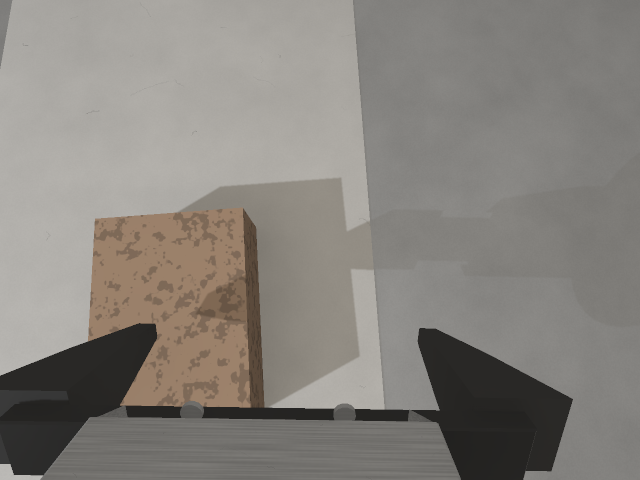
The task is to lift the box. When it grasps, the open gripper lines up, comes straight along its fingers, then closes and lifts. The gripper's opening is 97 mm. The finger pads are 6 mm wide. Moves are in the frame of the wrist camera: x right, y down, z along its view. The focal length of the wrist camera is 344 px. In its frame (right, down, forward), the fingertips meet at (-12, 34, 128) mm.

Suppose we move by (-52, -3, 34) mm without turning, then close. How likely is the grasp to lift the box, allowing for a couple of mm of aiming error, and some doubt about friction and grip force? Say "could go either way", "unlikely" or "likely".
likely

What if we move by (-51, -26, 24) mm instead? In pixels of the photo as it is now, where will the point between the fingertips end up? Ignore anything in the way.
(177, 258)

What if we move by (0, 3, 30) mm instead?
(294, 320)

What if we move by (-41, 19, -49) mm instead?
(88, 473)

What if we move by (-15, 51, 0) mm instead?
(246, 471)
